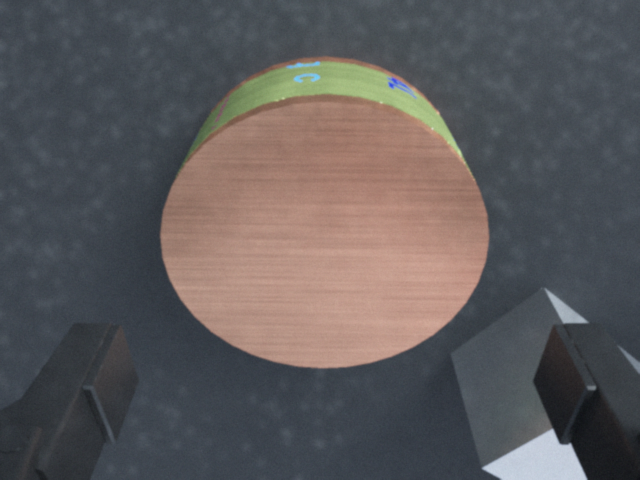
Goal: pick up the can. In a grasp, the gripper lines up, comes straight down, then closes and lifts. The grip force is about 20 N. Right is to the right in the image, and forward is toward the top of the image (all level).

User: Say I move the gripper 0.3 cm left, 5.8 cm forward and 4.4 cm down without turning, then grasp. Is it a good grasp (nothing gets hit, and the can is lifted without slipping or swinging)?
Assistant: No.

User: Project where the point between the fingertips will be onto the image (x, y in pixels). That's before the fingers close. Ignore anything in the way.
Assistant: (322, 38)

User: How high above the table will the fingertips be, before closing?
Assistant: 1.7 cm
